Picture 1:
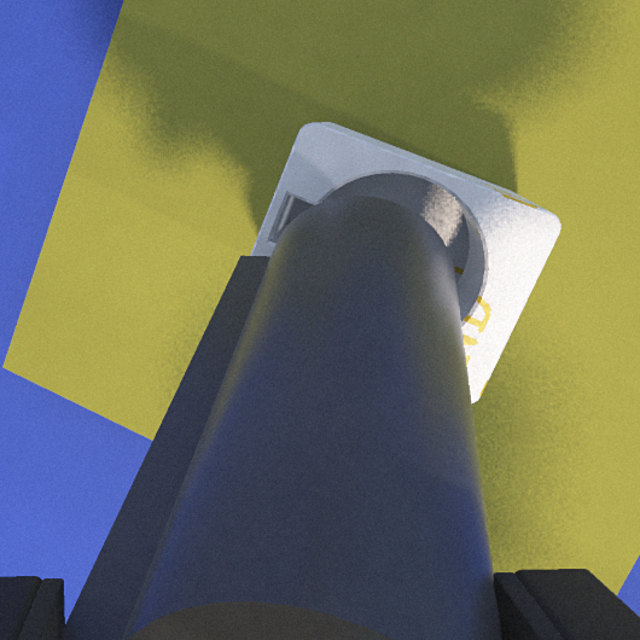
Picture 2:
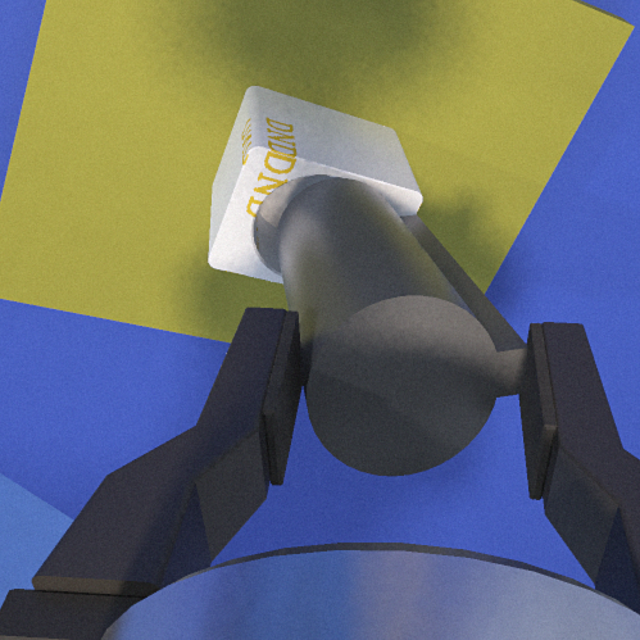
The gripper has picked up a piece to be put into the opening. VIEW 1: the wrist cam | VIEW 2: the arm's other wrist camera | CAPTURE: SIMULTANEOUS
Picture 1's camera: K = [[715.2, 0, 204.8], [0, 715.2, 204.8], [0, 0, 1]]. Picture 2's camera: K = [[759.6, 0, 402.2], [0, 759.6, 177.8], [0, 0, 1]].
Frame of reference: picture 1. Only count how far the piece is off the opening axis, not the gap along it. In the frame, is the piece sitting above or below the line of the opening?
Below
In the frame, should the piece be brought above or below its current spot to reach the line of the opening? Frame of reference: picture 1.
Above
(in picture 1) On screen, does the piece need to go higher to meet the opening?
Yes
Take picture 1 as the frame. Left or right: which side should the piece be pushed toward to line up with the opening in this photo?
right
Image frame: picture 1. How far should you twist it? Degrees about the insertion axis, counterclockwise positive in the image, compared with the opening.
-22
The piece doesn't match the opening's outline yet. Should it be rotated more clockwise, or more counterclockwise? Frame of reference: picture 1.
It should be rotated more clockwise.
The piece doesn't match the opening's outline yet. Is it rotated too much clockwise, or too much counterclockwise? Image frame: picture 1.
It's rotated too much counterclockwise.
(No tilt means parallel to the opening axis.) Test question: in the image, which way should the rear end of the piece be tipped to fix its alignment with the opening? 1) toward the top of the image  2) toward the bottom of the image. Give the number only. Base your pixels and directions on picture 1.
1
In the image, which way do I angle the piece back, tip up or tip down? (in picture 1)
Tip down
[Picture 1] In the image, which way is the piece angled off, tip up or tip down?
Tip up
